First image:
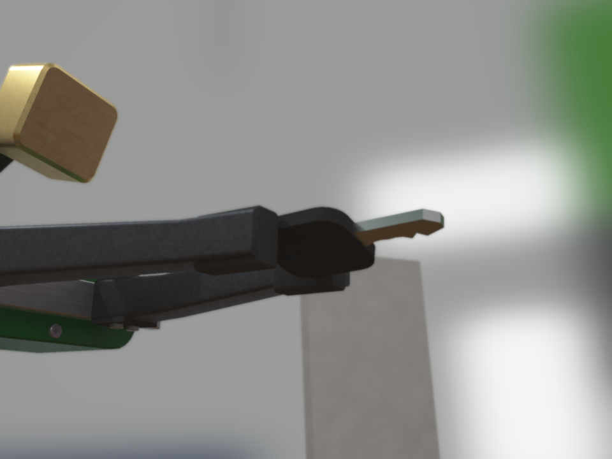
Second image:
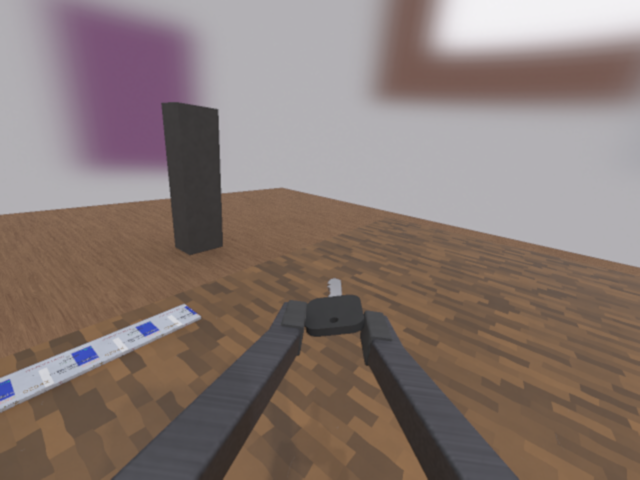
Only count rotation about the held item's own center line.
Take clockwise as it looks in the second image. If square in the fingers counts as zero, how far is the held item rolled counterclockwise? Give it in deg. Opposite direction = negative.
16
